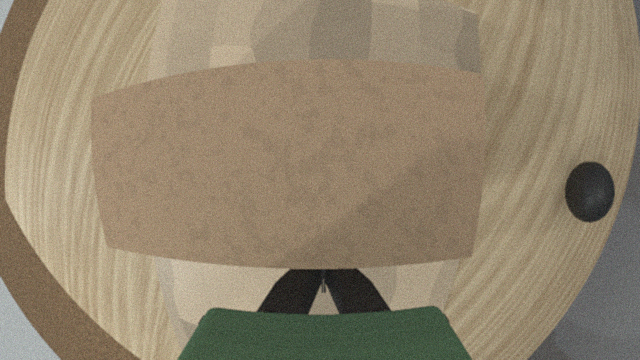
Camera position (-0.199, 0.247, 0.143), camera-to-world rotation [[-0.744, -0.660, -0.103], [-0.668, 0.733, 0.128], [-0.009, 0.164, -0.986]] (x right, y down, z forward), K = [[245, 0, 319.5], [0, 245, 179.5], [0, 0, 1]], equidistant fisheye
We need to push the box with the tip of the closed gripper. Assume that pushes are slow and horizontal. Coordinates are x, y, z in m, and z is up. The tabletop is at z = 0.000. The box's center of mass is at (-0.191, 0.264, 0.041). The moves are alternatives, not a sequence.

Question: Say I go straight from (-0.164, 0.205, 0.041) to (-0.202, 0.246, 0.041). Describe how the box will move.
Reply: It slides, and turns clockwise by about 10° (seen from above).

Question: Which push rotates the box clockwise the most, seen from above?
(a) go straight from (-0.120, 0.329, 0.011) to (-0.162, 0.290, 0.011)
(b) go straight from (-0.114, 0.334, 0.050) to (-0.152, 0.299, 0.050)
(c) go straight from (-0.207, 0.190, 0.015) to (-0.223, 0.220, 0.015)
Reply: (c)

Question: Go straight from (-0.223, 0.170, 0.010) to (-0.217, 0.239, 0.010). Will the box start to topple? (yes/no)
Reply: no
